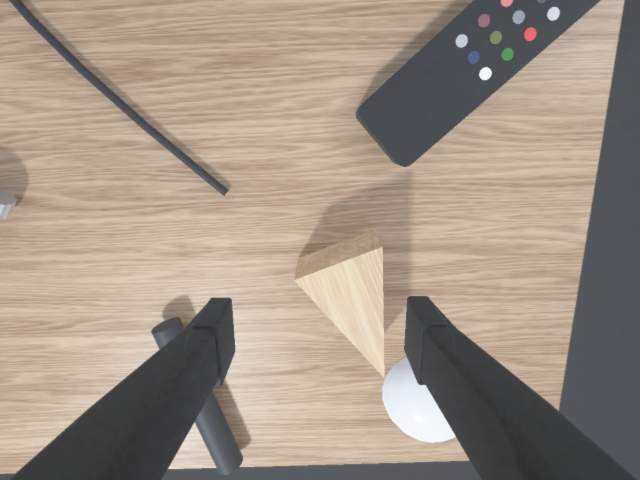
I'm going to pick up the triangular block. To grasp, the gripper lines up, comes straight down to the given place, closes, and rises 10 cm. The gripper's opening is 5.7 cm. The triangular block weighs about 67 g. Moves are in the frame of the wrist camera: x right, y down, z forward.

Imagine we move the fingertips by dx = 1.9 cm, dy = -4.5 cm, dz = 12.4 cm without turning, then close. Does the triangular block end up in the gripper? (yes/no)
no

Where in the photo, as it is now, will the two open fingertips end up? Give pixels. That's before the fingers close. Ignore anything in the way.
[306, 214] and [392, 213]

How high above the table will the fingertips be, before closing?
1.9 cm

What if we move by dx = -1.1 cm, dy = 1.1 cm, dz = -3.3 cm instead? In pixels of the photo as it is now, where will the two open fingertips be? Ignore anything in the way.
[157, 401] and [388, 399]

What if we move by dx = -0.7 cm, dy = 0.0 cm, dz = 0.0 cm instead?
[214, 325] and [385, 324]
